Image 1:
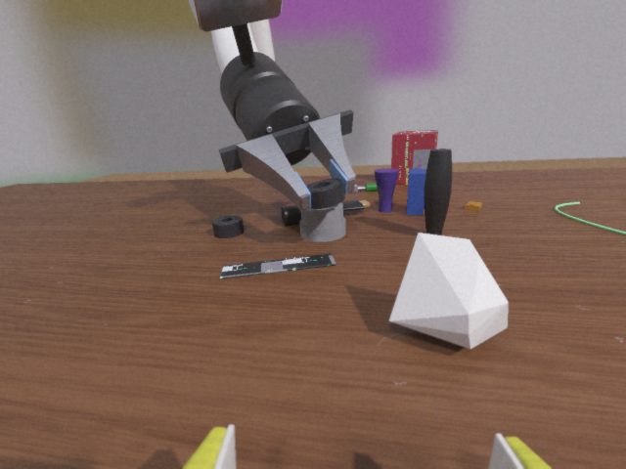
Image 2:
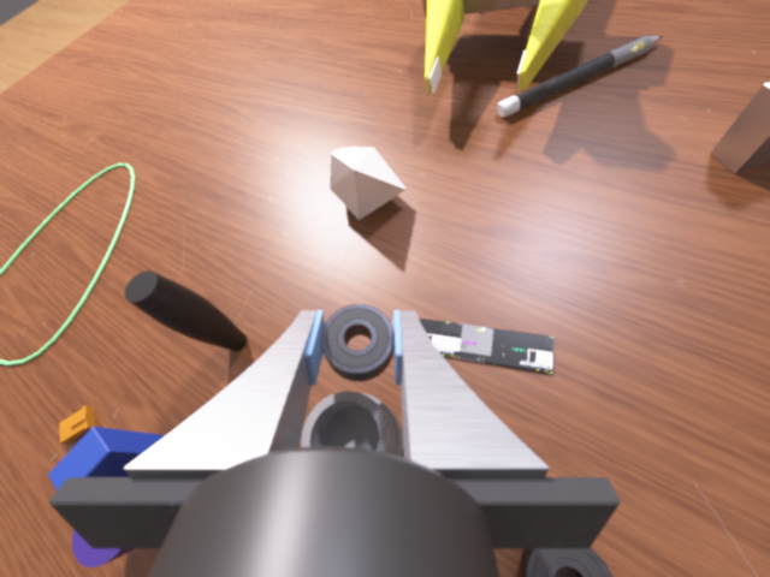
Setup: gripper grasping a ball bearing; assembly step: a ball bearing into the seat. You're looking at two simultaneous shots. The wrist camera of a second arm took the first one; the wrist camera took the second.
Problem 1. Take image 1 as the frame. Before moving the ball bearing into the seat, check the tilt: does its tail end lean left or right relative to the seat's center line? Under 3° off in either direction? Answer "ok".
left
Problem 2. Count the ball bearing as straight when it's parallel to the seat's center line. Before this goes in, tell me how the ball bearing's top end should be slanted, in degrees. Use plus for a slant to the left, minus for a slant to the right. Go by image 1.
-10.6°
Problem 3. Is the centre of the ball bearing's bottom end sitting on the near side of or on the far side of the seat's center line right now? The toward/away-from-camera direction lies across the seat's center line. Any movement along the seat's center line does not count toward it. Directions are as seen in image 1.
near side
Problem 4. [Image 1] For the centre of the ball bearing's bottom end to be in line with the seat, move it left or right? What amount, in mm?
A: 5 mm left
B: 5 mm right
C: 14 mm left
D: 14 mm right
A
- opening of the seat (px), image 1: [321, 204]
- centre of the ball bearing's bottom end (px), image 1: [327, 201]
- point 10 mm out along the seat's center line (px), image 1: [321, 194]
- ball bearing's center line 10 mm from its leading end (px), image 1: [324, 189]
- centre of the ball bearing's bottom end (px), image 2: [359, 347]
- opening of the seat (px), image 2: [343, 437]
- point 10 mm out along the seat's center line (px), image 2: [336, 435]
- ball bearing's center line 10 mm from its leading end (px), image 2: [358, 340]
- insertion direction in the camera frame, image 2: [0.20, 0.46, 0.87]
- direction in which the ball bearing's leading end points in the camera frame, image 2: [0.00, 0.46, 0.89]
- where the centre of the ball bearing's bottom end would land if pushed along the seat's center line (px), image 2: [366, 356]
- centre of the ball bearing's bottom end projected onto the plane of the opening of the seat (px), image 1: [327, 216]
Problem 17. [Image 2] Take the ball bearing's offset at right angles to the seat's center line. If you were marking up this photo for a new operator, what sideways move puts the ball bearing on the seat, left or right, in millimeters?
Left, 9 mm
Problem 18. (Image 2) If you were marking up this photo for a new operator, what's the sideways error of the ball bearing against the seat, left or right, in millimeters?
Right, 9 mm
